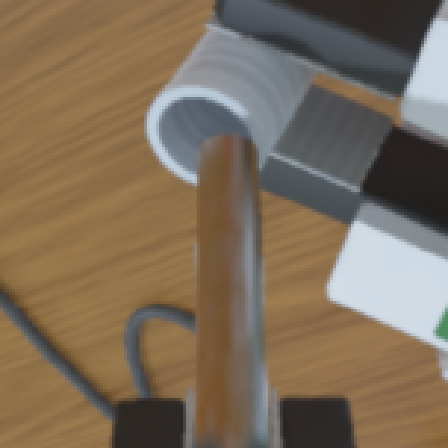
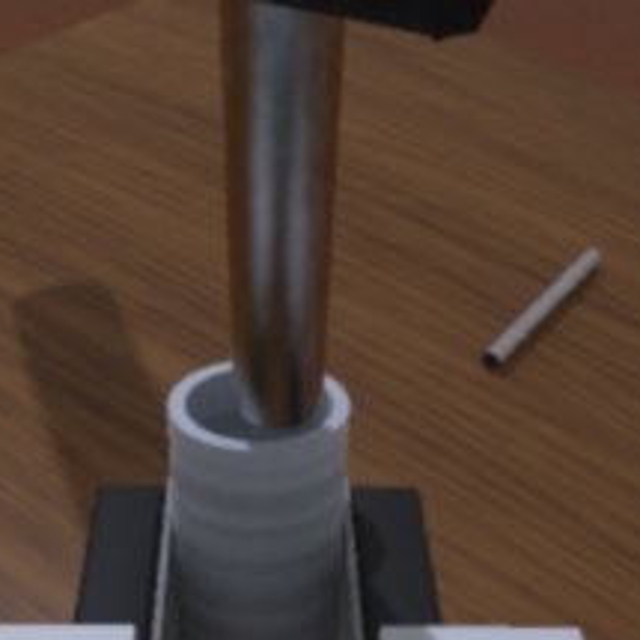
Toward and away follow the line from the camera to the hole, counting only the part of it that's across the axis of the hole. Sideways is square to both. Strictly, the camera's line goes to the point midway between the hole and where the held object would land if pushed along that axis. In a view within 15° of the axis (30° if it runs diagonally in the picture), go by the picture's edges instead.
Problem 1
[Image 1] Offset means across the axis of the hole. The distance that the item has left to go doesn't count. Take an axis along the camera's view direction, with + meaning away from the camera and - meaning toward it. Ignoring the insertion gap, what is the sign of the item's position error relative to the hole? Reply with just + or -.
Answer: -
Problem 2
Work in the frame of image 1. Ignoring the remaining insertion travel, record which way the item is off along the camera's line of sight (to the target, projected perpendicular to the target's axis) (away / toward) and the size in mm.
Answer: Toward, 2.9 mm
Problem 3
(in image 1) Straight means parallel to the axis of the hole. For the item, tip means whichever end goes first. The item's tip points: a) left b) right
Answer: a
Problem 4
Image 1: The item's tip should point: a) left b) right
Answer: b
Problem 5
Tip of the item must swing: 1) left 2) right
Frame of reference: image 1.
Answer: 2
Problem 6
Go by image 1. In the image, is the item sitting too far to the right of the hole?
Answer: Yes
